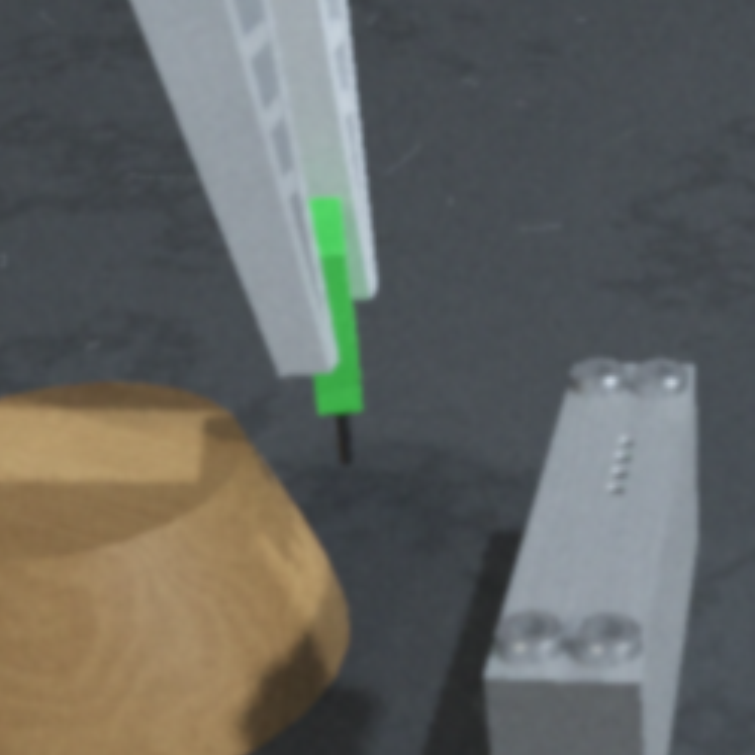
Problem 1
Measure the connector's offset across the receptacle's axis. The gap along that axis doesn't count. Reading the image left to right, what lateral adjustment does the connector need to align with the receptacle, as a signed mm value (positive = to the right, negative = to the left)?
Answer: +30.0 mm

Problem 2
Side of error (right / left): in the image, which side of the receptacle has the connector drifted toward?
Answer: Left

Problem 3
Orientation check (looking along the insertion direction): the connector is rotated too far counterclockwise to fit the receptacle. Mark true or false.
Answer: True

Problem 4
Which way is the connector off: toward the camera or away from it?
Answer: Away from the camera, 8.1 mm.

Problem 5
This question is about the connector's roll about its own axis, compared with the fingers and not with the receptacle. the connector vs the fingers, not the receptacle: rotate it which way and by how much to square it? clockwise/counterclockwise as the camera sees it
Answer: clockwise, 15.1°
